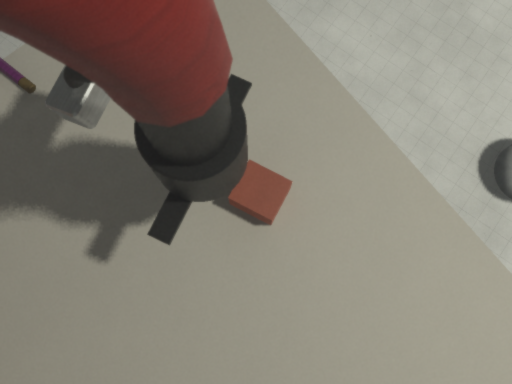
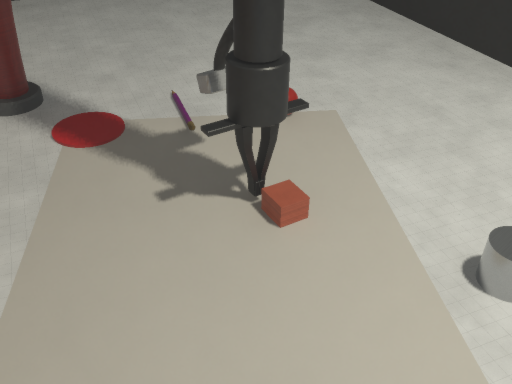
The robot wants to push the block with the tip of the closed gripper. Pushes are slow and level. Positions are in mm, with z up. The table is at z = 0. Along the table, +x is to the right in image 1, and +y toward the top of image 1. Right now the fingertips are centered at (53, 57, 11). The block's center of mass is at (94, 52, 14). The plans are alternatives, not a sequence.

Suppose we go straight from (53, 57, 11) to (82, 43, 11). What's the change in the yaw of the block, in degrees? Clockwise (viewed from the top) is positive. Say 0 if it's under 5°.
-27

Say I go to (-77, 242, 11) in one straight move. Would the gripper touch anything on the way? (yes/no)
no

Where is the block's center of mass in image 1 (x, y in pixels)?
(260, 193)

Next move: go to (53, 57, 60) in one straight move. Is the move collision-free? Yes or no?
Yes

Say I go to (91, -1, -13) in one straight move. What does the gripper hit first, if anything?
The block

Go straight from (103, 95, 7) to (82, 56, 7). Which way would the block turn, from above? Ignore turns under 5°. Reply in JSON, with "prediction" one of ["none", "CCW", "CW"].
{"prediction": "CCW"}

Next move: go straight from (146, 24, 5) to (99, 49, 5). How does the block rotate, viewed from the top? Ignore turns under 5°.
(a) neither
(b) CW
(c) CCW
a

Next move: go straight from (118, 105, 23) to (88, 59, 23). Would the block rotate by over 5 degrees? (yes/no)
yes

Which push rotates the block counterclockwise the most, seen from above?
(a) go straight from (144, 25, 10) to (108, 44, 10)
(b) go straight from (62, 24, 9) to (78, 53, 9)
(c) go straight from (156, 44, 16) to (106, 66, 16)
(c)

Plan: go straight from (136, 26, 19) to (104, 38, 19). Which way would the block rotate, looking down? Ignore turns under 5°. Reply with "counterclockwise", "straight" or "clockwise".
clockwise

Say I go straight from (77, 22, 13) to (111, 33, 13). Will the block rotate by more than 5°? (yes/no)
yes

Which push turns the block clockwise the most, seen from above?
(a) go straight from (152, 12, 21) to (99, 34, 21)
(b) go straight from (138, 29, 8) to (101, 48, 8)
(a)
